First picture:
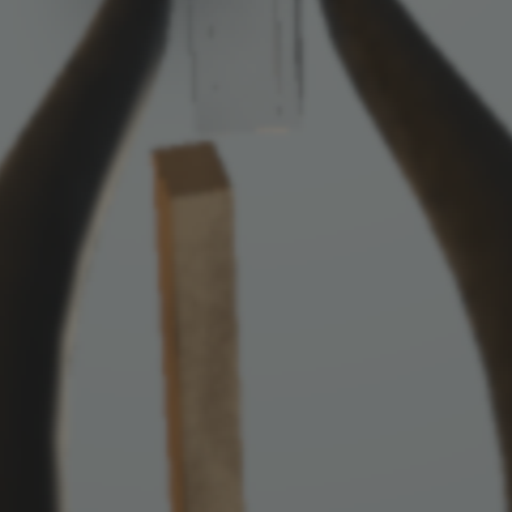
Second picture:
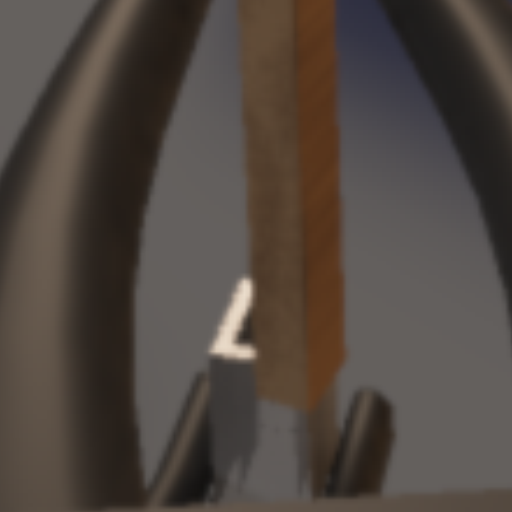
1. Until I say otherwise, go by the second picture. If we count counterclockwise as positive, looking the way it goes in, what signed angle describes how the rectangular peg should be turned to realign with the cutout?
12.0°

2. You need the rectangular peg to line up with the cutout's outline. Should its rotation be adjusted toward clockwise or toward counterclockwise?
It should be adjusted toward counterclockwise.

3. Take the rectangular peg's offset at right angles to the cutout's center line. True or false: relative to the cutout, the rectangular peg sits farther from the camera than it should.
False

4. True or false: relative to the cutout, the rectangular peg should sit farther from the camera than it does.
True

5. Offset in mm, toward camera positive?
12.0 mm

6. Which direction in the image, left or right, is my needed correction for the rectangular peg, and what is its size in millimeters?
Left, 3.1 mm

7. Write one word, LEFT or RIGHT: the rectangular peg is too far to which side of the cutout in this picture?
RIGHT

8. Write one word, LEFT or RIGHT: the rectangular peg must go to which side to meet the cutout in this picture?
LEFT
